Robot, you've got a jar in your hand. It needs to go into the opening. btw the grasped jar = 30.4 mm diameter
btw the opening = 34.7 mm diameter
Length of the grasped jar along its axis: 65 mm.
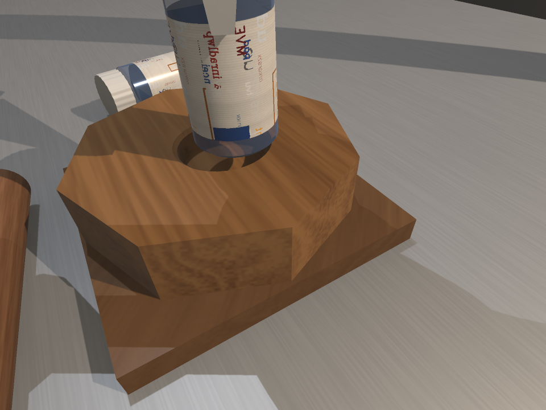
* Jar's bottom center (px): (236, 136)
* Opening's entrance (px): (222, 142)
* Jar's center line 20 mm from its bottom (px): (229, 83)
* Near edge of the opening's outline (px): (224, 168)
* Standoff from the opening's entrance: 4.5 mm
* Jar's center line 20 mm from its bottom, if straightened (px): (230, 82)
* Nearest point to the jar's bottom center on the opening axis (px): (221, 131)
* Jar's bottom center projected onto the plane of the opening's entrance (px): (237, 146)
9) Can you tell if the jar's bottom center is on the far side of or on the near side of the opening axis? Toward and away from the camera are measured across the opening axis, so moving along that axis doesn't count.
Near side
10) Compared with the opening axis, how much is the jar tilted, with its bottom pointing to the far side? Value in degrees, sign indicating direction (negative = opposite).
2.1
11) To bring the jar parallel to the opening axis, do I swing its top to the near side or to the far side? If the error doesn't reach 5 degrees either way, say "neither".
neither
